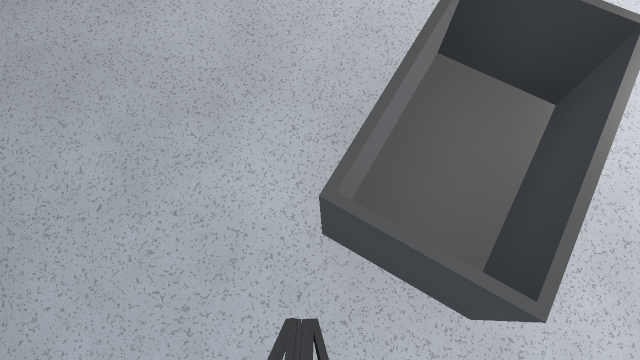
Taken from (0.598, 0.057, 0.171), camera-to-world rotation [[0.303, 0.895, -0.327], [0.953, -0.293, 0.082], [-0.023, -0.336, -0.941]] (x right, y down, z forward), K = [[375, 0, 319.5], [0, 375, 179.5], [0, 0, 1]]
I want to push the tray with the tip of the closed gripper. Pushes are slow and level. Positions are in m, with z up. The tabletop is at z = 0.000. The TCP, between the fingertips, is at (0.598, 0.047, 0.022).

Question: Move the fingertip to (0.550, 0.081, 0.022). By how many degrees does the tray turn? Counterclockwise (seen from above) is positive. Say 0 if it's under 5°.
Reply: -12
